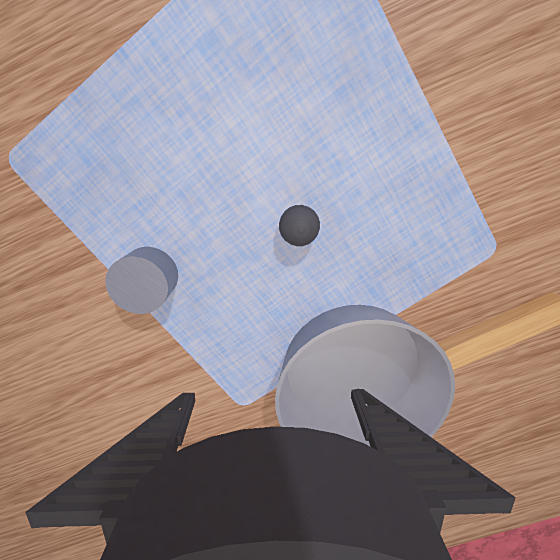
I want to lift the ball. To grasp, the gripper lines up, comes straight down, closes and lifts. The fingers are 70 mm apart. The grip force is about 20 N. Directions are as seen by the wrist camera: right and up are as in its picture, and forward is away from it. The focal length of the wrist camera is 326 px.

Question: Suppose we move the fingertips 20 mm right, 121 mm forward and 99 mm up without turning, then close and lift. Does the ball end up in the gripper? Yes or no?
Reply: Yes

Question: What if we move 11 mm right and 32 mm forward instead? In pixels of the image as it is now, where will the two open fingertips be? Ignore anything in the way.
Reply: (230, 375) and (357, 372)

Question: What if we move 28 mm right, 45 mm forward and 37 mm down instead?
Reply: (262, 432) and (381, 429)

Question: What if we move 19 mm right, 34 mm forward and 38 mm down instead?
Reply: (245, 442) and (371, 439)

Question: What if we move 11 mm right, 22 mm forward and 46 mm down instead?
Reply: (227, 469) and (362, 465)

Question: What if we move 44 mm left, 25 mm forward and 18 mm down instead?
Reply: (123, 413) and (256, 410)

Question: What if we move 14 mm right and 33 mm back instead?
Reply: (211, 430) and (412, 426)

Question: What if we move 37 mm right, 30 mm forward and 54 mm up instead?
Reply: (279, 277) and (407, 275)

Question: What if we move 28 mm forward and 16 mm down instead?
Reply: (209, 407) and (339, 404)
